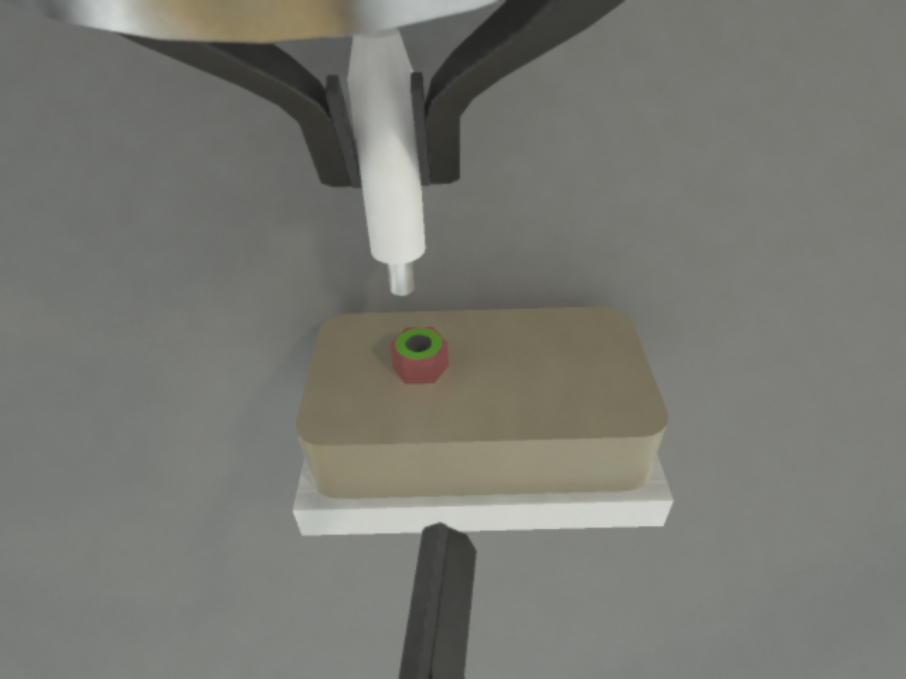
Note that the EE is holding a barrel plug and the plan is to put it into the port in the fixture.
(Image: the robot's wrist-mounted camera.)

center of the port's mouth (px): [418, 343]
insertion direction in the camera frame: [0.02, 0.75, 0.66]
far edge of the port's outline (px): [417, 334]
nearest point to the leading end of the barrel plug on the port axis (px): [415, 308]
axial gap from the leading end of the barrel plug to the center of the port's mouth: 0.0100 m
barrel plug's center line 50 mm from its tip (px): [378, 49]

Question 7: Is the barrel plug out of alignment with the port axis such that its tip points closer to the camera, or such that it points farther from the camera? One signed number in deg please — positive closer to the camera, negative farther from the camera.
0

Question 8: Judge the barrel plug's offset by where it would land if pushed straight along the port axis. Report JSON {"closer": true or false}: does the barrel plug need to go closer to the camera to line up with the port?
{"closer": true}

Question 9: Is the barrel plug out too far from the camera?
Yes
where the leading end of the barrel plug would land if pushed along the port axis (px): [405, 325]
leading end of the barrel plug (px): [402, 291]
